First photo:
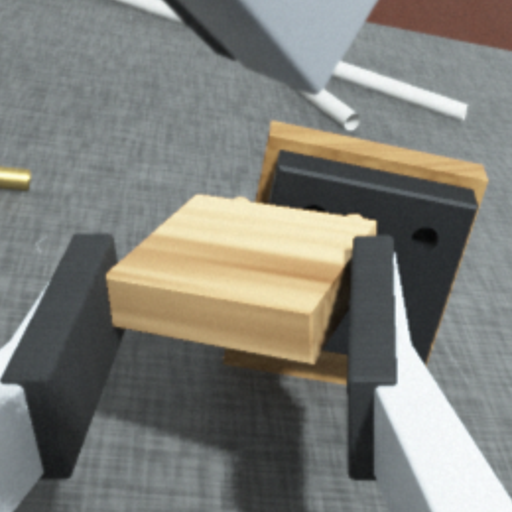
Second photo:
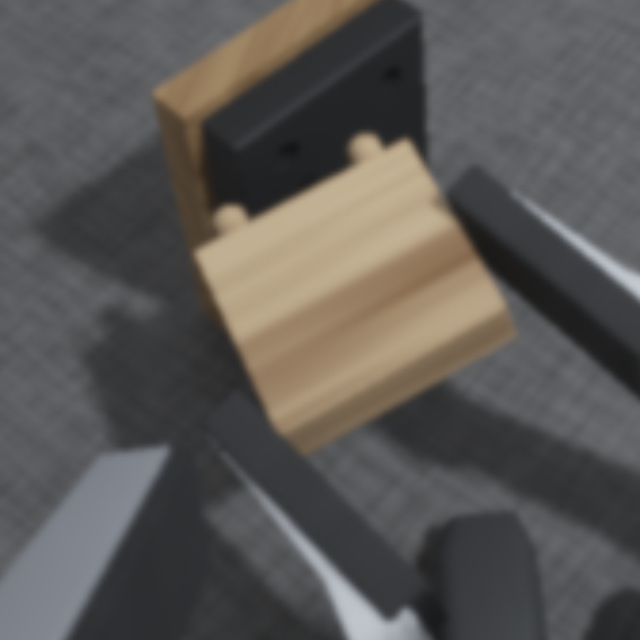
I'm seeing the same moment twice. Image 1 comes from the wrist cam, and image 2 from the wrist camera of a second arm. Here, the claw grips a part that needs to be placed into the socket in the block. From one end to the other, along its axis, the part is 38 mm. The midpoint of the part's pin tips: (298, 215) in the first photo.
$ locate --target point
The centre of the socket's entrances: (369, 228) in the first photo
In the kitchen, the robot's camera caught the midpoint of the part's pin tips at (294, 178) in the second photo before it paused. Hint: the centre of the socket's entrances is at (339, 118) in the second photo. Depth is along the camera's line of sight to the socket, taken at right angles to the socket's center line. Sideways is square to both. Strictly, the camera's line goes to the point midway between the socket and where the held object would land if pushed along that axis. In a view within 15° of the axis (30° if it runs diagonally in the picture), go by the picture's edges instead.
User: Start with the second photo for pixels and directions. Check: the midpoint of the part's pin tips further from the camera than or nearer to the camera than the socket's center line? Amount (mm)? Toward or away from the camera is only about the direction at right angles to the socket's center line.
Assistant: 9.3 mm nearer

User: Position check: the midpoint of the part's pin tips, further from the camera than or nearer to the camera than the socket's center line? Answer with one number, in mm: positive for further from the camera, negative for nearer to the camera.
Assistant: -9.3

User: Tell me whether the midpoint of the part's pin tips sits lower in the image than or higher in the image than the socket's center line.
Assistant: lower

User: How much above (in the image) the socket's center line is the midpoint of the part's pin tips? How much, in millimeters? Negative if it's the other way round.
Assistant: -11.2

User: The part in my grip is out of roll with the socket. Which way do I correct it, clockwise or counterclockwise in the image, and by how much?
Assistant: Clockwise, by 13.3°.

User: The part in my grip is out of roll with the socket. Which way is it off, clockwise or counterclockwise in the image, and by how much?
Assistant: Counterclockwise, by 13.3°.

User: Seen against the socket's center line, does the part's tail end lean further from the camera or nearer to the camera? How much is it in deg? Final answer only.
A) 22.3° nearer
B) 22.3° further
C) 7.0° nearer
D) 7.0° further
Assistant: C

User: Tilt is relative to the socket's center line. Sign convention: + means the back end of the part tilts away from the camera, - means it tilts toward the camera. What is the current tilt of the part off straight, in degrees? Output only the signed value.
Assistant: -7.0
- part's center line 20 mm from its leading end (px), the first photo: (254, 265)
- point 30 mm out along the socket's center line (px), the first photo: (378, 314)
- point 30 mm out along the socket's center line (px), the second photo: (480, 222)
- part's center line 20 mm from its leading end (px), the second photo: (348, 282)
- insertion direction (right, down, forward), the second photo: [-0.75, -0.49, 0.45]
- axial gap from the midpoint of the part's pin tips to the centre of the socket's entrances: 6.1 mm
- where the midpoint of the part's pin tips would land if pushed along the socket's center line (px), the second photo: (266, 157)
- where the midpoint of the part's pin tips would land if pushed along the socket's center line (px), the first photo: (299, 200)
